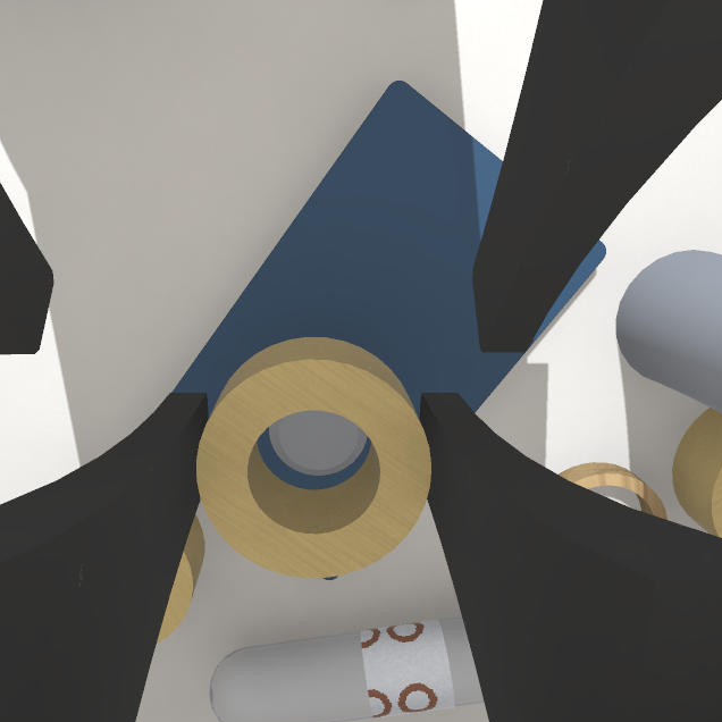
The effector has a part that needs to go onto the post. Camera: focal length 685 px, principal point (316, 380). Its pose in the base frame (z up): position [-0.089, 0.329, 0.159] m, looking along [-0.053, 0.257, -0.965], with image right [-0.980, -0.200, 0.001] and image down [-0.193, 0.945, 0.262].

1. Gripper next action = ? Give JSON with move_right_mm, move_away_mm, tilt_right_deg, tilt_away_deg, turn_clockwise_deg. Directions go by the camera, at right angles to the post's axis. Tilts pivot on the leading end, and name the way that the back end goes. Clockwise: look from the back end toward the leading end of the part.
{"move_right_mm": 0.8, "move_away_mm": -0.3, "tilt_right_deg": 0, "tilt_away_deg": 0, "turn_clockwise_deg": 0}
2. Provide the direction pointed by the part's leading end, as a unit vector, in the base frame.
[0.00, 0.00, -1.00]
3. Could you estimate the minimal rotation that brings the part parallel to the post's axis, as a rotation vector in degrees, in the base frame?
[0, 0, 0]
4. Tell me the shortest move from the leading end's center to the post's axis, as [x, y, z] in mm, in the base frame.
[-0.7, -0.5, 0.0]
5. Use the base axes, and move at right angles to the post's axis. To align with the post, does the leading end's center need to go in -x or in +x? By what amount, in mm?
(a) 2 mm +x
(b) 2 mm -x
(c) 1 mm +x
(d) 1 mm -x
d
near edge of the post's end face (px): (318, 394)
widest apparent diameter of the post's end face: 79 px
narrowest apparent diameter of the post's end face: 75 px
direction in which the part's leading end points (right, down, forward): [0.00, -0.26, 0.96]
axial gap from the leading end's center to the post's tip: 1 mm
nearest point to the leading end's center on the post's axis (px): (318, 434)
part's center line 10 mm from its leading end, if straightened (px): (314, 456)
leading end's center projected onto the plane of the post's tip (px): (314, 434)
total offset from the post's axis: 1 mm
